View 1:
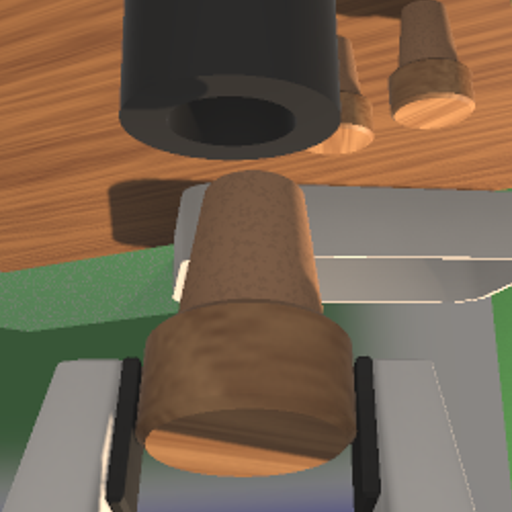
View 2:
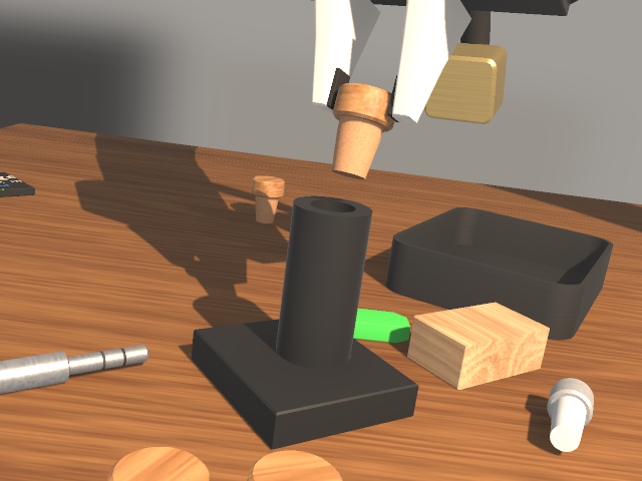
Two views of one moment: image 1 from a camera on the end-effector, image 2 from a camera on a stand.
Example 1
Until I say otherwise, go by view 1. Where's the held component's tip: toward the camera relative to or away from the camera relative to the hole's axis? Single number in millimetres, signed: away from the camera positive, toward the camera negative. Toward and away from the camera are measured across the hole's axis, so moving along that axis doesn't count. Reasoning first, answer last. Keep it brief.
View 1: tip at [254, 200], hole at [232, 123]
View 2: tip at [348, 174], hole at [333, 206]
Let g be the gap along the axis, d the offset away from view 1's camera, and s the offset to the right in view 1
s ≈ 2.7 mm
In view 1 it looks 9.3 mm out along the axis: 0.92 g + 0.38 d - 0.01 s = 9.3
In view 2 it looks 11.4 mm out along the axis: 0.97 g - 0.2 d - 0.11 s = 11.4
Solving: g = 11.4 mm, d = -3.1 mm
So: -3.1
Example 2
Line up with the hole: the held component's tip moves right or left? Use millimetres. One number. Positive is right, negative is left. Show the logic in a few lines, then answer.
Tip at [254, 200], hole at [232, 123]
Gap along the axis ≈ 11.4 mm
Pushed straight in, it lands at [253, 113]
Its miss has a component of 21.1 px right
Scale that way ≈ 7.97 px/mm
Offset = 21.1 / 7.97 = 2.6 mm
So: -2.6
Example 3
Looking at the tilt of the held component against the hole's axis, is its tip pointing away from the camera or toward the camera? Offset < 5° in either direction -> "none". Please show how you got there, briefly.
If it were straight, the held component would be seen about 73° from end-on
It's seen about 54° from end-on
Its tail end leans 73 - 54 = 19° toward the camera, so its tip points away from the camera
So: away
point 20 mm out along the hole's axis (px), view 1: [232, 276]
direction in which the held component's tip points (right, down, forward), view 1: [-0.05, -0.80, 0.60]
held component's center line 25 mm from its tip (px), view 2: [366, 105]
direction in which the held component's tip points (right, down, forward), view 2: [-0.25, 0.97, -0.02]
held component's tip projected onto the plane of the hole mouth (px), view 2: [343, 206]
